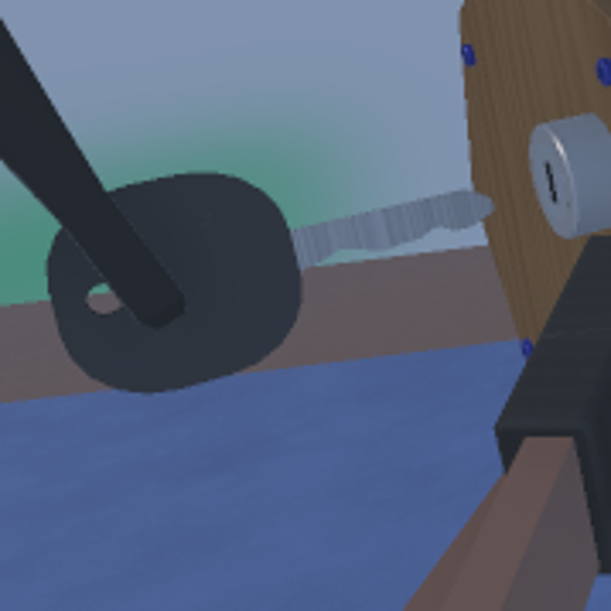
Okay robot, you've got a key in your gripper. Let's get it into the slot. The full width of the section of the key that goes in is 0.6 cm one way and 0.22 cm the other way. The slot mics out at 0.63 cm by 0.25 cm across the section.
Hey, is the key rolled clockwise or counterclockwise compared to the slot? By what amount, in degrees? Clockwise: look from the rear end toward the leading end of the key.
Unclear from this view: somewhere between 5 deg clockwise and 35 deg counterclockwise. I'd look again from closer, or from another side.
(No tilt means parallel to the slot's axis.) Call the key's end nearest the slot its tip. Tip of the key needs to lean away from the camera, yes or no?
Yes
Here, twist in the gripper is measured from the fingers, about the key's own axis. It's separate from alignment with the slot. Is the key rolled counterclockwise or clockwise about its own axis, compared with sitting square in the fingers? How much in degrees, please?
Hard to tell from this view: probably between 34 deg clockwise and 6 deg counterclockwise. A closer look or another angle would help.
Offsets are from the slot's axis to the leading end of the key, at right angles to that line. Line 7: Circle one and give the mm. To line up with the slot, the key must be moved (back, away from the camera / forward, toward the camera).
Forward, toward the camera, 3.4 mm
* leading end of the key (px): x=490, y=204
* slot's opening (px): x=551, y=182
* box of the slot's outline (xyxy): [544, 161, 558, 203]
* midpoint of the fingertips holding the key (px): x=167, y=318
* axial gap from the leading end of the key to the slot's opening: 8.3 mm
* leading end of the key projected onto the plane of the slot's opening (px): x=546, y=190
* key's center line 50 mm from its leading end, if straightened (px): x=90, y=305
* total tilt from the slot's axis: 3 deg
